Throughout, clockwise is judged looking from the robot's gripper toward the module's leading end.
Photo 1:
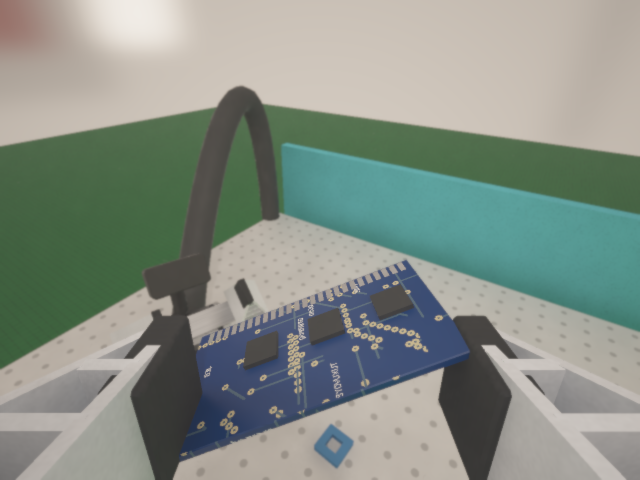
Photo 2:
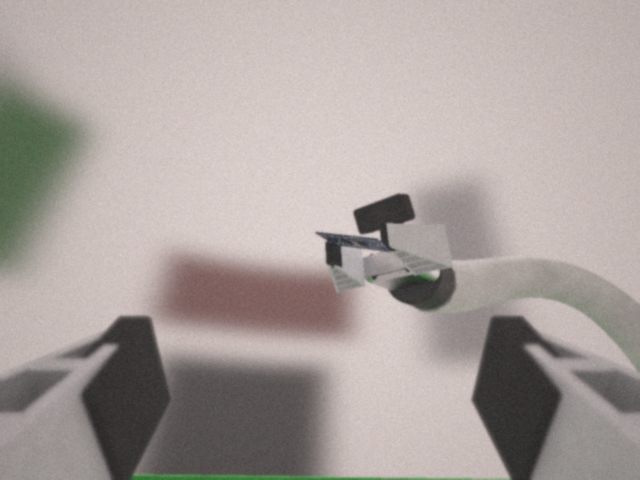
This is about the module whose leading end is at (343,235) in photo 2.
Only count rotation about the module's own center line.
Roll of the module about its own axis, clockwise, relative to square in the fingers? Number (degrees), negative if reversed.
-21
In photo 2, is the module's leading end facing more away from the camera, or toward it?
toward
